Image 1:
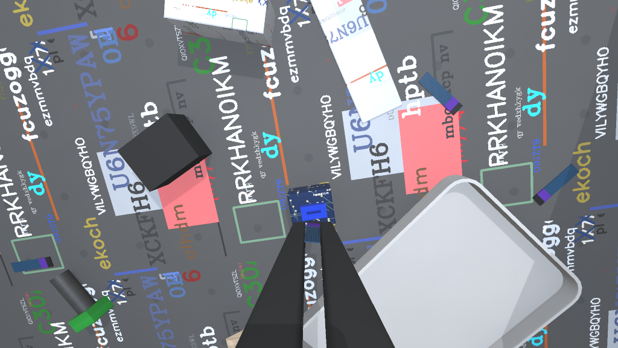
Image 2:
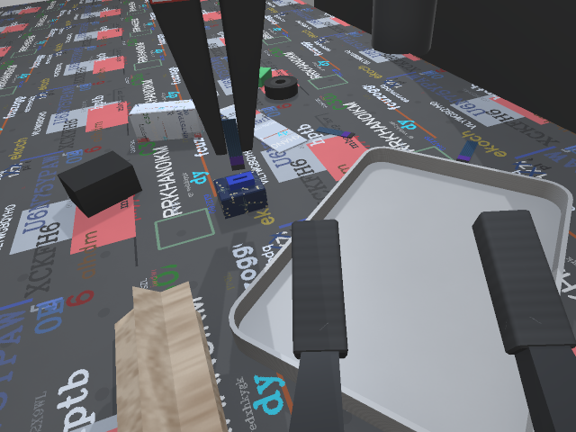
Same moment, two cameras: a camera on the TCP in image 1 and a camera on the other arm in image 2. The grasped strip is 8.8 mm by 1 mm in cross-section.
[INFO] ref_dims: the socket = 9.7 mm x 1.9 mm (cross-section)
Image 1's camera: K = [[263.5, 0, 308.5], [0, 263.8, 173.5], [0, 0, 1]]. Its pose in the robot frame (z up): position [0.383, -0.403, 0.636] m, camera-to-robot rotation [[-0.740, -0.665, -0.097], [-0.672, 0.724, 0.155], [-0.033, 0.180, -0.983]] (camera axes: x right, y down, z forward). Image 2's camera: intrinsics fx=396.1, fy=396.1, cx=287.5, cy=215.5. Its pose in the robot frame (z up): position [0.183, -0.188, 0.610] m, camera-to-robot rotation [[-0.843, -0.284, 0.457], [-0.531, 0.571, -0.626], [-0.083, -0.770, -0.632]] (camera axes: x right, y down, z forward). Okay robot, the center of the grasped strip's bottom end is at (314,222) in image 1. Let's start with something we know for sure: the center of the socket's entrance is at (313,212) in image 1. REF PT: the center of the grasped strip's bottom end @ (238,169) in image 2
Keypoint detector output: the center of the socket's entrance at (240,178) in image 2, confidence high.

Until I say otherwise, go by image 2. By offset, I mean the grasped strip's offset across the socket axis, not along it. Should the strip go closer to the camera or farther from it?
Farther
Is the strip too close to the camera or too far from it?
Too close
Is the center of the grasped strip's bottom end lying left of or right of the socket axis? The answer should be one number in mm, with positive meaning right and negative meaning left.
0
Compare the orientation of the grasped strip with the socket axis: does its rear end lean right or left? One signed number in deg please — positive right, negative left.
-1
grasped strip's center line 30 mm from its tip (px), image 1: (312,238)
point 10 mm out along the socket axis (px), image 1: (313,217)
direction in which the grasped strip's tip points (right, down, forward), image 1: [0.05, -0.12, 0.99]
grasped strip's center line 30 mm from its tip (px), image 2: (230,127)
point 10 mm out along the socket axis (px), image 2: (237,165)
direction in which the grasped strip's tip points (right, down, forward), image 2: [0.11, 0.80, 0.59]
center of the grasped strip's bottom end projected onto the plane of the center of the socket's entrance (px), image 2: (240,180)
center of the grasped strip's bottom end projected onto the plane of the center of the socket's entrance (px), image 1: (314,217)
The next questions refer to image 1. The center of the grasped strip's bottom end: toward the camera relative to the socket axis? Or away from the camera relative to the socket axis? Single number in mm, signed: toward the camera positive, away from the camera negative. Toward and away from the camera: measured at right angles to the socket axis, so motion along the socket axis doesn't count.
-4
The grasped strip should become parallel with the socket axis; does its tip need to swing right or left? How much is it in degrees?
left, 1°
